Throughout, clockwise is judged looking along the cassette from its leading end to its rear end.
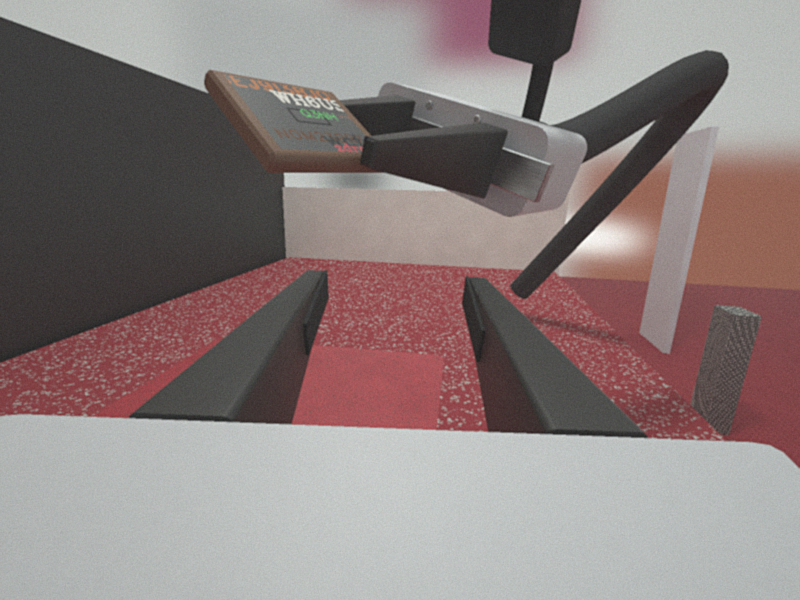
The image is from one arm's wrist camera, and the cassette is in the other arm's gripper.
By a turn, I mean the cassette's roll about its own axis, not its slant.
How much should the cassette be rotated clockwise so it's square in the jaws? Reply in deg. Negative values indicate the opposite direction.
-21
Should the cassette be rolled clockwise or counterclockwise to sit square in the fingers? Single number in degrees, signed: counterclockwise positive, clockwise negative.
+21
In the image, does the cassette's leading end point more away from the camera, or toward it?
toward
